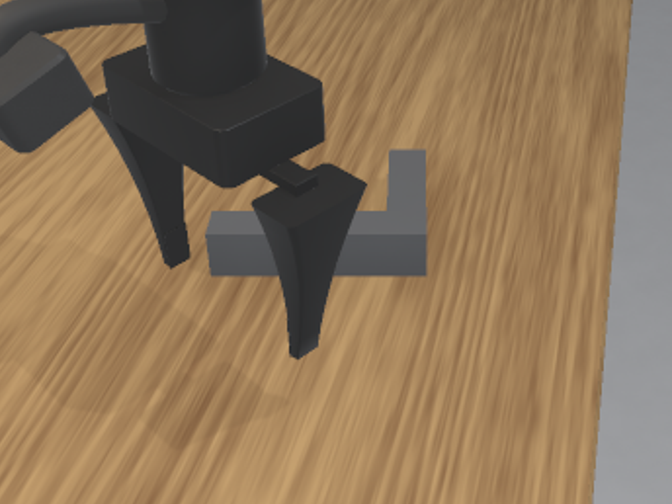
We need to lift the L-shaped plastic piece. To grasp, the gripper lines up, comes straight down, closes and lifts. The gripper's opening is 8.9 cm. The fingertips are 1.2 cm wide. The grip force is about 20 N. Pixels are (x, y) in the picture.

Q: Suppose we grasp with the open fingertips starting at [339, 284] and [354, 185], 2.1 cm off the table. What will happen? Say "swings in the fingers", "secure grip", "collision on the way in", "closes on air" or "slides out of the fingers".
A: secure grip
